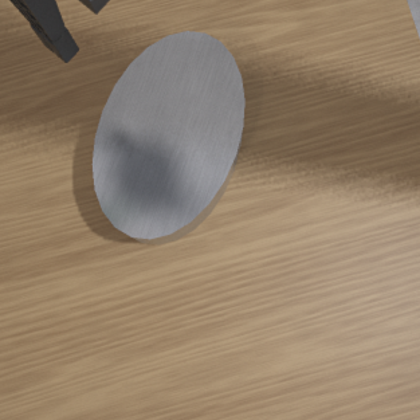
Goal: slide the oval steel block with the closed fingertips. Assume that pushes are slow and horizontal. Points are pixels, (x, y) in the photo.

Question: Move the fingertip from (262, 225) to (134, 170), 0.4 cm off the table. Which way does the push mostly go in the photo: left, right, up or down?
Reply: left

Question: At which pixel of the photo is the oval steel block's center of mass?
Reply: (172, 142)

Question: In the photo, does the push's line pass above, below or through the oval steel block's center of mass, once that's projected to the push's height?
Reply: Below it

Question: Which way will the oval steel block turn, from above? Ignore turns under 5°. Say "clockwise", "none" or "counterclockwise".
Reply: clockwise
